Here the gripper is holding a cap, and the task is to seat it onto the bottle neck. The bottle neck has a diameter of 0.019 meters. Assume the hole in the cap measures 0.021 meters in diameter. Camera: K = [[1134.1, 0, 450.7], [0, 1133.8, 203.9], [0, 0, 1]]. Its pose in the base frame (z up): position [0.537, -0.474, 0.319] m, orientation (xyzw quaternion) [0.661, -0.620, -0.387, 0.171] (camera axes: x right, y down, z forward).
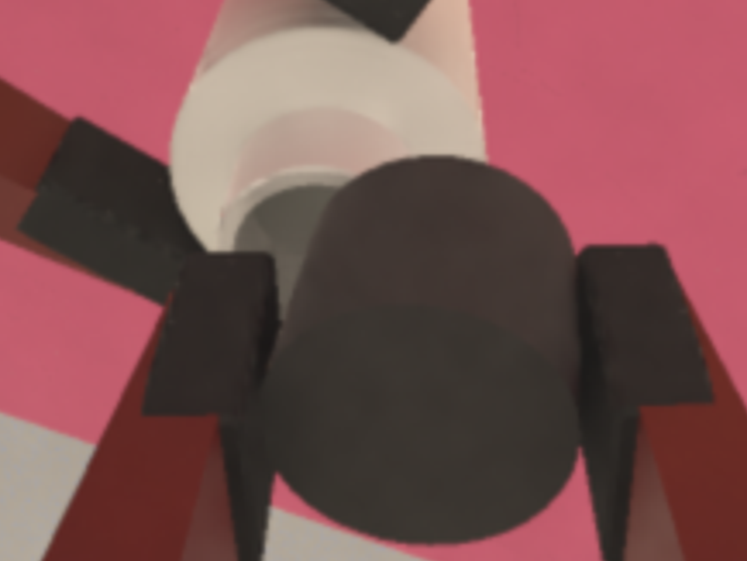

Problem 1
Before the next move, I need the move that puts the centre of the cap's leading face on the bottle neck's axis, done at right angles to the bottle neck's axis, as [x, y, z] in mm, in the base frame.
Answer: [0.9, 10.6, 3.6]
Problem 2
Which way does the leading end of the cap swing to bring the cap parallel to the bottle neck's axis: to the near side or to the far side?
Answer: Far side
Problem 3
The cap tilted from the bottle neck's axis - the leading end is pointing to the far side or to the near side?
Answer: Near side
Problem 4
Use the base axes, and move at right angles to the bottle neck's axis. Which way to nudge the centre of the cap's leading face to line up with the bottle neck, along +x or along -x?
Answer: +x
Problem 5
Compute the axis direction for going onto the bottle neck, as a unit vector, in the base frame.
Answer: [-0.27, 0.33, -0.90]
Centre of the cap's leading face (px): (442, 269)
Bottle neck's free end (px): (318, 258)
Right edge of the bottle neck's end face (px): (422, 263)
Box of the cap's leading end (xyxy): [310, 152, 577, 372]
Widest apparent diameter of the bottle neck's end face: 209 px
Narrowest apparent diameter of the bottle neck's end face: 172 px
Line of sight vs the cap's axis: 36°
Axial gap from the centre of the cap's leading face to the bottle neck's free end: 2.0 mm
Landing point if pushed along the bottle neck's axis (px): (441, 257)
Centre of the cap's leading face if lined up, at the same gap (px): (316, 271)
